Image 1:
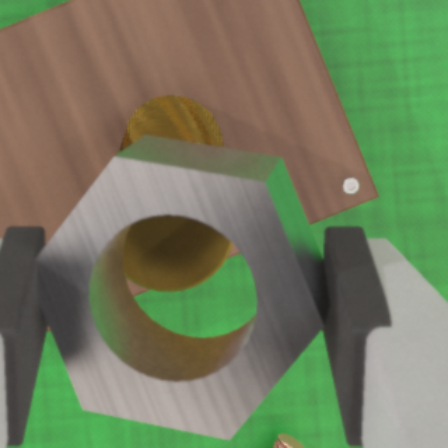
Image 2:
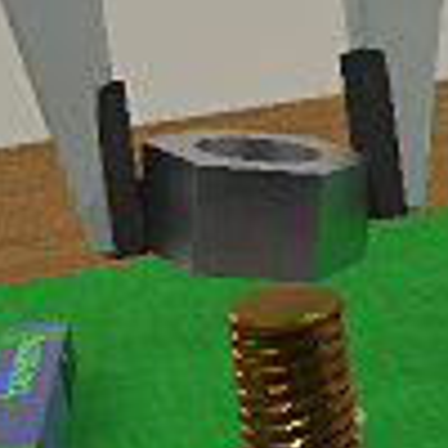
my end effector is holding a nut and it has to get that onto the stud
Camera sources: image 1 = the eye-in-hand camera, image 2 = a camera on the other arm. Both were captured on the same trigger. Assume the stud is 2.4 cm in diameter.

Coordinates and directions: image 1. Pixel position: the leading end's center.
[197, 262]
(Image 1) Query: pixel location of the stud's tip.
[167, 226]
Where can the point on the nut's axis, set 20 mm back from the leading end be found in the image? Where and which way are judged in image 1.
[172, 297]
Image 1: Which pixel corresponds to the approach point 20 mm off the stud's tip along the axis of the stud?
[165, 256]
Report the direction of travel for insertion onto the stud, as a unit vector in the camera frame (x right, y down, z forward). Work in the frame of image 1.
[0.00, -0.08, 1.00]
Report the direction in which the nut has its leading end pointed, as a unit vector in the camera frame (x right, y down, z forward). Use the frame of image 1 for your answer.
[0.19, -0.09, 0.98]
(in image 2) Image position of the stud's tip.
[284, 302]
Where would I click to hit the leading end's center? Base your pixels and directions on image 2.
[250, 253]
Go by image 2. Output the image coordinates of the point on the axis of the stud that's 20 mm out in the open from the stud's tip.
[272, 202]
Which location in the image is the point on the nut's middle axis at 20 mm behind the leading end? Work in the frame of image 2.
[259, 151]
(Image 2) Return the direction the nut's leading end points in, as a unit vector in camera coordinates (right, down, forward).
[-0.11, 0.96, 0.25]
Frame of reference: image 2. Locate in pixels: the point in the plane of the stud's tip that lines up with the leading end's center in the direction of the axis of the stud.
[256, 300]
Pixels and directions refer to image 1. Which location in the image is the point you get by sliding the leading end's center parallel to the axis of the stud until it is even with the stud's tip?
[197, 247]
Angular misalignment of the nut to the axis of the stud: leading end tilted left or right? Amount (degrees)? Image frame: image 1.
Right, 11°
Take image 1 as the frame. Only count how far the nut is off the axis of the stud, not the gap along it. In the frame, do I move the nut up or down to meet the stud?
up
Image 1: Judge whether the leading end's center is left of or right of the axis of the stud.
Right
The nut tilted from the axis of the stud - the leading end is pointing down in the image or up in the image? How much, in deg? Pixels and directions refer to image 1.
0°
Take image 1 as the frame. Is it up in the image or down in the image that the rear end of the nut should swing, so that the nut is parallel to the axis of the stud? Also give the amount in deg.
0°
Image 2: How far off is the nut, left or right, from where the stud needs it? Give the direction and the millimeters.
5.3 mm left
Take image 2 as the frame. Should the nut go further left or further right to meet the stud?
right
